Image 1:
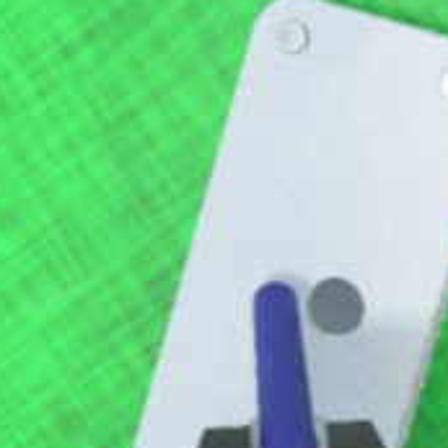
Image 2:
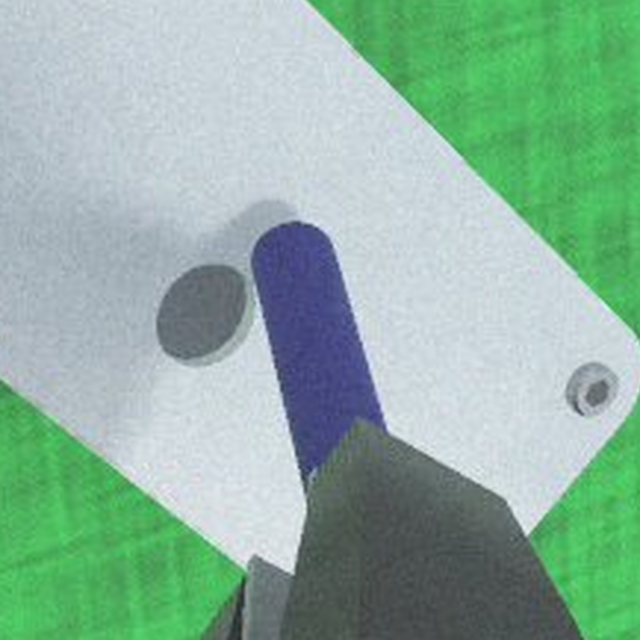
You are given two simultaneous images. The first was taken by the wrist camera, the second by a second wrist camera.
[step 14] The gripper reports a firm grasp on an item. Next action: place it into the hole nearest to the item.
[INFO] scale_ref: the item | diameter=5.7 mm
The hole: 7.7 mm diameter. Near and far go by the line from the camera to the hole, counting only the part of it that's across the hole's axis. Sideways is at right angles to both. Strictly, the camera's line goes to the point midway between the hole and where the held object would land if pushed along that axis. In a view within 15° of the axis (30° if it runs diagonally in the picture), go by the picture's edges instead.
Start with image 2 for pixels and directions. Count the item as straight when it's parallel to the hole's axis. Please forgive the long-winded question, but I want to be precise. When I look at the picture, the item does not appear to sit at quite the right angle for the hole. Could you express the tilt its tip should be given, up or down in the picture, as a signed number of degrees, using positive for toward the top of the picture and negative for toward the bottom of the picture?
-19°
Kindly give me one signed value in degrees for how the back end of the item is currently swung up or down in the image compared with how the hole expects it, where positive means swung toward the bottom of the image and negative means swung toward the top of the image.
+19°
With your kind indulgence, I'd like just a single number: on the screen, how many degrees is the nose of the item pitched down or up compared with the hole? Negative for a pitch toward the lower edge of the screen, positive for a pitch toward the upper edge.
+19°
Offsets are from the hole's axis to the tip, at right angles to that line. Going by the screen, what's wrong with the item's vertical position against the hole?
It's high
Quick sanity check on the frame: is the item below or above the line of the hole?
Above
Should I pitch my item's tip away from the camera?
No.
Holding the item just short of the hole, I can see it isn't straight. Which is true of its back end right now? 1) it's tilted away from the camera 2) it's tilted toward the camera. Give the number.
2
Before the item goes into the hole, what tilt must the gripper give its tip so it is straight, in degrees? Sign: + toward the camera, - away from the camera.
+11°
